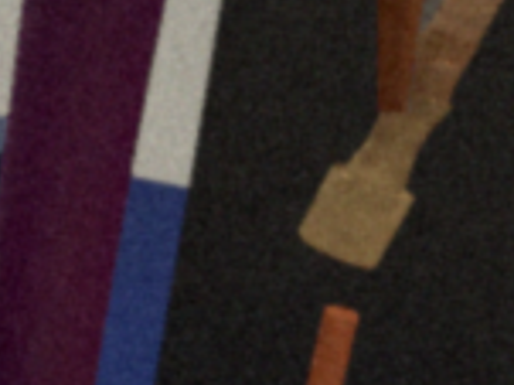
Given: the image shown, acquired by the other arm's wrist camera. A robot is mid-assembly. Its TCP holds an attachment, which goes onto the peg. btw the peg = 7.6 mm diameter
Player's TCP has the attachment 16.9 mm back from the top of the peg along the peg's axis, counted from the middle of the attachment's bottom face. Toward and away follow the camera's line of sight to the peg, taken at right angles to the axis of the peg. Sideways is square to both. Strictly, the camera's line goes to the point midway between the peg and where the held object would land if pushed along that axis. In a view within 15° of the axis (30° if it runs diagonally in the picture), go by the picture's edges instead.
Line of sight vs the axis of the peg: 71°
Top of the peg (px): (341, 313)
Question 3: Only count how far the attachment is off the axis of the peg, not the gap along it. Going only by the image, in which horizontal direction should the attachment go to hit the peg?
Rightward
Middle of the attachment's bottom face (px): (336, 248)
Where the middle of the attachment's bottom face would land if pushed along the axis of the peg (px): (321, 311)
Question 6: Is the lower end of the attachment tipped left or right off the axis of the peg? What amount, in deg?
14° left
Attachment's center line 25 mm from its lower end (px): (387, 155)
